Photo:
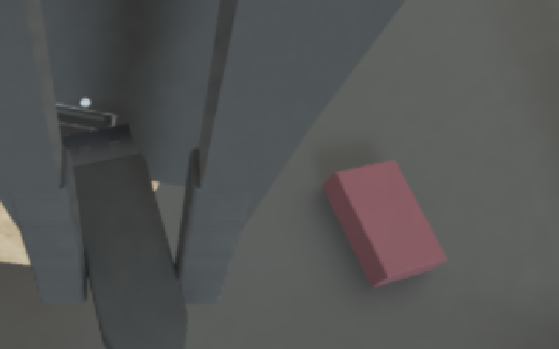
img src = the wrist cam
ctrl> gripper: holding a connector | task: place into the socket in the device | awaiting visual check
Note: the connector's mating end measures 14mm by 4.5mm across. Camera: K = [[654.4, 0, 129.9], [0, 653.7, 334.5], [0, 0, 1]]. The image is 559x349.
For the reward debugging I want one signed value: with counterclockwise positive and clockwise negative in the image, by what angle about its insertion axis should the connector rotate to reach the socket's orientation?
-16°
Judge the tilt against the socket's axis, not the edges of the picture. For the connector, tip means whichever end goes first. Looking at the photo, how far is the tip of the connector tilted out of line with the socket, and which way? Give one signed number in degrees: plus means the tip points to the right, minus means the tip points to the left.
-13°
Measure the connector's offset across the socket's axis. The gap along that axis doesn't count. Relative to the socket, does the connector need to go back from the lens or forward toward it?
Back from the lens, 7 mm.
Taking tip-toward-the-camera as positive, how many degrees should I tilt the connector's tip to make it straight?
-3 degrees
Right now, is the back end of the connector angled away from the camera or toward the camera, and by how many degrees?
Away from the camera, 3 degrees
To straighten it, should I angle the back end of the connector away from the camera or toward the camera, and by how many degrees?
Toward the camera, 3 degrees
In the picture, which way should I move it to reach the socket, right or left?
left
